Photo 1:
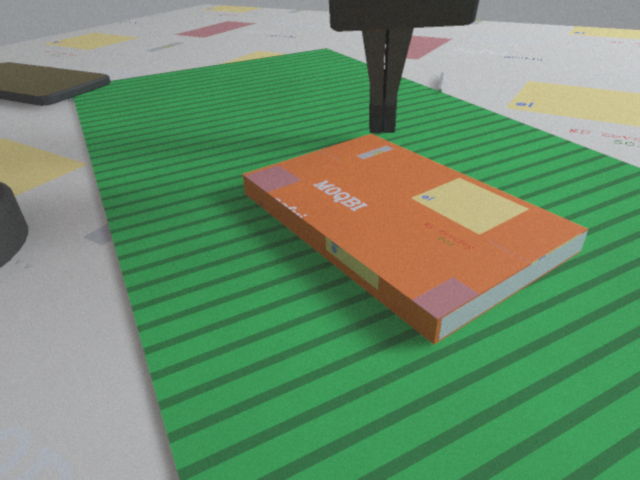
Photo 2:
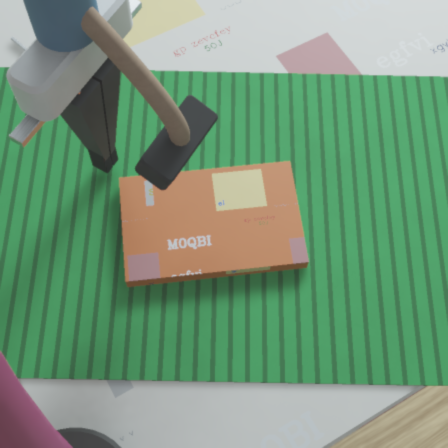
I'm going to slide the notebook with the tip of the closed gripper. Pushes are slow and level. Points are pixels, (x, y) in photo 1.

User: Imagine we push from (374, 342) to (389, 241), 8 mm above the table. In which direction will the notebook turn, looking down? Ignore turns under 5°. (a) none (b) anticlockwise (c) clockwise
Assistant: b
